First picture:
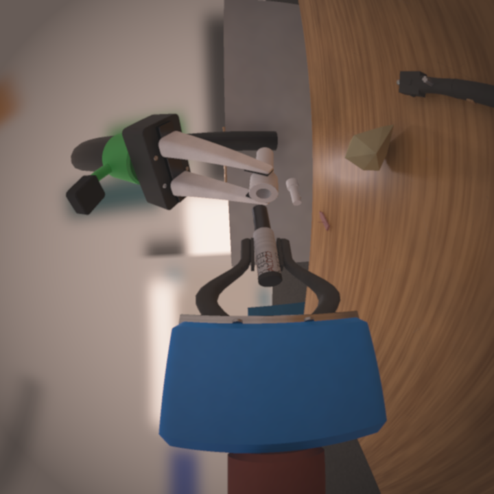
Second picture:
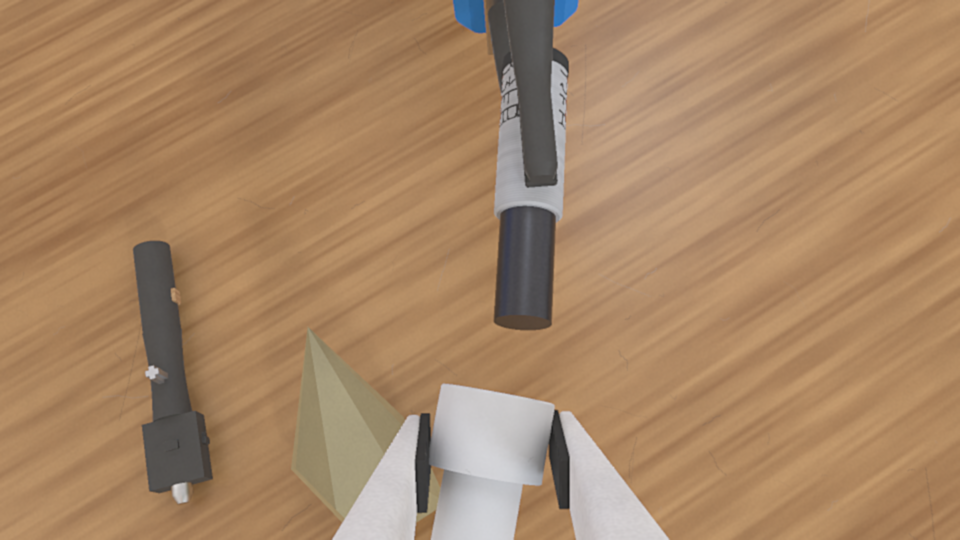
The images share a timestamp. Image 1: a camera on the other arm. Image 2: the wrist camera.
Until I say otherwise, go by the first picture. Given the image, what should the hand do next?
Tilt the held cover's back end 10° left and 6° to the far side, pivoting on its leading end. Move the held cover 5 mm left and 3 mm to the far side. Then push it straight on.

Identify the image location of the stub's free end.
(259, 210)

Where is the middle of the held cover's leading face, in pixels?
(263, 193)

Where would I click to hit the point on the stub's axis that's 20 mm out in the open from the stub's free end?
(256, 193)

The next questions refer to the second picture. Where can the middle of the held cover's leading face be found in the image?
(498, 394)

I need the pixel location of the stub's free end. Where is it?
(522, 322)

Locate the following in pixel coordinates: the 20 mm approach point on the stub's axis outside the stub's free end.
(517, 422)

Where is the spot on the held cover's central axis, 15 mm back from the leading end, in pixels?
(484, 468)

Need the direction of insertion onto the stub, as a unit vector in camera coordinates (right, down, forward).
[0.07, -0.95, 0.32]

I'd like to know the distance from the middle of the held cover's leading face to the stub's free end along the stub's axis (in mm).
14

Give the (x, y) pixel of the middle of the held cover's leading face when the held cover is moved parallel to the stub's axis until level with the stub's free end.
(502, 327)

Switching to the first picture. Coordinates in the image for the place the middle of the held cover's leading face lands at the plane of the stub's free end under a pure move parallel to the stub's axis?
(265, 205)
